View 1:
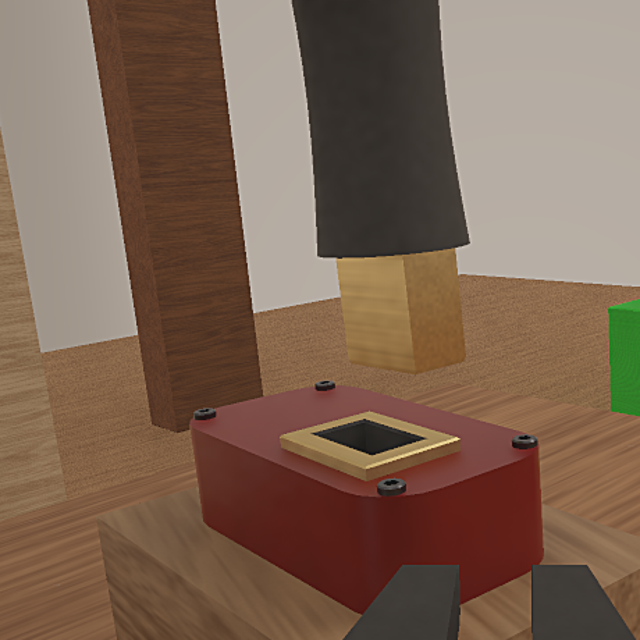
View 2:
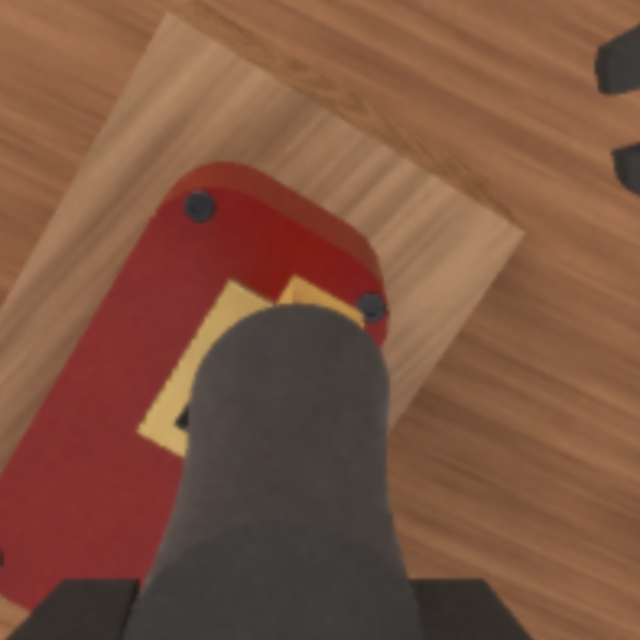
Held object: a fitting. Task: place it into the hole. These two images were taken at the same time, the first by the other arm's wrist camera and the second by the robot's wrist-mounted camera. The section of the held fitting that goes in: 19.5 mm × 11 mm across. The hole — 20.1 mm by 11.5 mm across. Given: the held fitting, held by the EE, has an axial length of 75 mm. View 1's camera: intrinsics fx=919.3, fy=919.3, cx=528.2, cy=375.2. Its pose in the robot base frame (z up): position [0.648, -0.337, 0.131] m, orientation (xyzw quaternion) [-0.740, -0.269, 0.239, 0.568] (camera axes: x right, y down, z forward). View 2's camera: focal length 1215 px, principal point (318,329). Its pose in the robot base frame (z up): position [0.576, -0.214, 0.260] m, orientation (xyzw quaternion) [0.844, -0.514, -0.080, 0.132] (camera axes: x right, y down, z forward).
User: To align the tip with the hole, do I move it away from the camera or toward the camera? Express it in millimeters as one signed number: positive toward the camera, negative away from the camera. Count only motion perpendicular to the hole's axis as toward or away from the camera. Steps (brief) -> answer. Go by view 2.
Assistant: View 2: tip at (293,348), hole at (240,391)
View 1: tip at (406,362), hole at (368,436)
Let g be the gap along the axis, d the offset away from view 2's camera, and s the offset to the right in view 2
s ≈ 7.1 mm
In view 2 it looks -7.4 mm out along the axis: 0.36 g + 0.93 d - 0.05 s = -7.4
In view 1 it looks 12.1 mm out along the axis: 0.96 g + 0.16 d - 0.24 s = 12.1
Solving: g = 16.7 mm, d = -14.0 mm
=> -14.0
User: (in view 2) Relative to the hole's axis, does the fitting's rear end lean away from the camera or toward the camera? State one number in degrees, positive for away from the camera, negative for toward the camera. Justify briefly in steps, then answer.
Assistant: If it were straight, the fitting would be seen about 19° from end-on
It's seen about 21° from end-on
Its rear end leans 21 - 19 = 2° away from the camera, so its tip points toward the camera
=> 2
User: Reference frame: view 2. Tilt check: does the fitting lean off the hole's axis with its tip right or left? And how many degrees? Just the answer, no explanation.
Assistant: 0 deg
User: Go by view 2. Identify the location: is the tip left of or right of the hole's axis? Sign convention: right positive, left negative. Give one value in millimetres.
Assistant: 7.1
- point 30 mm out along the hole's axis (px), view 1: (353,281)
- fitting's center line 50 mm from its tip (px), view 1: (372,64)
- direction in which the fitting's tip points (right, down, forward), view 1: [0.08, 0.97, 0.23]
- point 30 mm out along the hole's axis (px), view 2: (226,469)
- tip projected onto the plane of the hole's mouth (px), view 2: (295,313)
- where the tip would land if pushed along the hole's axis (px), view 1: (414,453)
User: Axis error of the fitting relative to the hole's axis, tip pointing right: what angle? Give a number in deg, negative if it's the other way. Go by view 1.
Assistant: 2
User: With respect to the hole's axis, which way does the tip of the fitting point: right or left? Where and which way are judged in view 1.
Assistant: right
